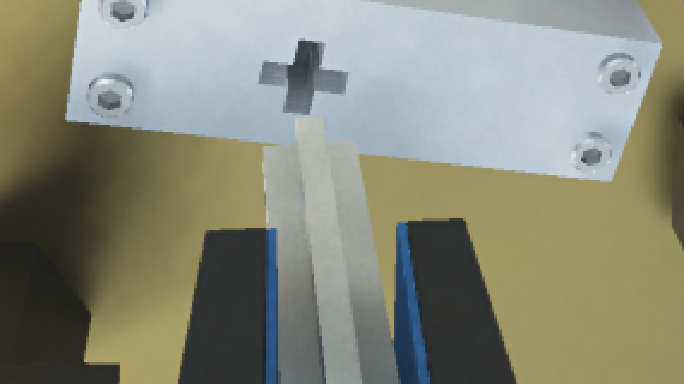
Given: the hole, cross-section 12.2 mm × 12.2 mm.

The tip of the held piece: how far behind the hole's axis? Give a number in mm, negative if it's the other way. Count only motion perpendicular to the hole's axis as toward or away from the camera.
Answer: -0.1
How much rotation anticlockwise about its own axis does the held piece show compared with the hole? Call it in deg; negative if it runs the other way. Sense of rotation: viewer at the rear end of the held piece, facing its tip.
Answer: 11.4
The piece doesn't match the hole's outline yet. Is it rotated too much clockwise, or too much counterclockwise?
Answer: It's rotated too much counterclockwise.
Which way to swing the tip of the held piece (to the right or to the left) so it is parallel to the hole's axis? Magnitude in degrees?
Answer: Right, 2.0°
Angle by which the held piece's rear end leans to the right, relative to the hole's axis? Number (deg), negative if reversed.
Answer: 2.0
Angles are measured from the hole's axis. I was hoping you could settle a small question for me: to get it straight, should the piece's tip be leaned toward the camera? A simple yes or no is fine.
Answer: No
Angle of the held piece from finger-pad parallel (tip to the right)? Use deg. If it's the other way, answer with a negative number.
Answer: -3.3
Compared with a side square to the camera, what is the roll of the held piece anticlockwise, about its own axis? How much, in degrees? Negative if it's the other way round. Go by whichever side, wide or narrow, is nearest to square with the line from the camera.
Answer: -5.5
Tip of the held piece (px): x=308, y=150
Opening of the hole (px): x=303, y=78
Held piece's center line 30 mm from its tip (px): x=331, y=330
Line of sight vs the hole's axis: 33.3°
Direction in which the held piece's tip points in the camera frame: [-0.18, -0.49, 0.85]
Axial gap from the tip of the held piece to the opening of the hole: 17.0 mm
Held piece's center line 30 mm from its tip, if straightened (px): x=321, y=323
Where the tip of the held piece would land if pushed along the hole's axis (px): x=303, y=77
